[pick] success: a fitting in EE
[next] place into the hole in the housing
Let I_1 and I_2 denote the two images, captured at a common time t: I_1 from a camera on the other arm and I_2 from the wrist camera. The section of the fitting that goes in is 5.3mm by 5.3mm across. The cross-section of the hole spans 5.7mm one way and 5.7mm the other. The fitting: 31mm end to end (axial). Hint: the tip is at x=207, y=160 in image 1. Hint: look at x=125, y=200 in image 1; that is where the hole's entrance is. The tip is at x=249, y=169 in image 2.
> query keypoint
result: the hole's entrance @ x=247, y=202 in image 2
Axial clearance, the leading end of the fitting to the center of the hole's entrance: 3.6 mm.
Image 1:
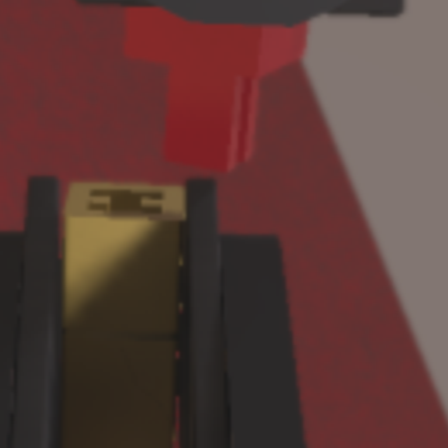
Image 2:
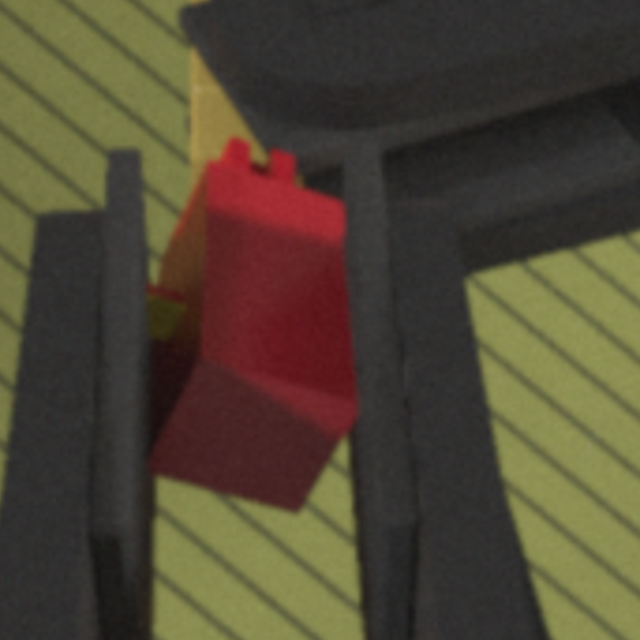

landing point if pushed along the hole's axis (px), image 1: x=205, y=204
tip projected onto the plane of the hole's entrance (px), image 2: x=248, y=141
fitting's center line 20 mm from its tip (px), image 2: x=250, y=334

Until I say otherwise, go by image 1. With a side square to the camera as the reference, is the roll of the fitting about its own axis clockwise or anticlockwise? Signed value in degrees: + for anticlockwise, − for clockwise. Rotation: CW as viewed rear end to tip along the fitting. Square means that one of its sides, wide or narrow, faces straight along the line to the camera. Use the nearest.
-20
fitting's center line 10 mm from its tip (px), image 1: x=218, y=31

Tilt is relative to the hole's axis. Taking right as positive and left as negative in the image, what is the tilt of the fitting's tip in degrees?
-2°

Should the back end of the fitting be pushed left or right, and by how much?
Left, 2°

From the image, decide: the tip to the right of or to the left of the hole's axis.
right

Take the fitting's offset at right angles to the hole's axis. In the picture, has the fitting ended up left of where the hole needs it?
No
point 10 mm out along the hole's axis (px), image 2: x=249, y=282

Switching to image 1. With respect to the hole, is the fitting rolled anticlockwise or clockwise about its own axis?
clockwise

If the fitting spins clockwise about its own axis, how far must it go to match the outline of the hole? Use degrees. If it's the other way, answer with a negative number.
-22

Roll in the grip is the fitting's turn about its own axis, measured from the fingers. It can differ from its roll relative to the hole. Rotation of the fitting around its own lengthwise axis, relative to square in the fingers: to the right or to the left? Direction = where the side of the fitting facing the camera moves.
left
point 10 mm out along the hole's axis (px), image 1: x=129, y=74
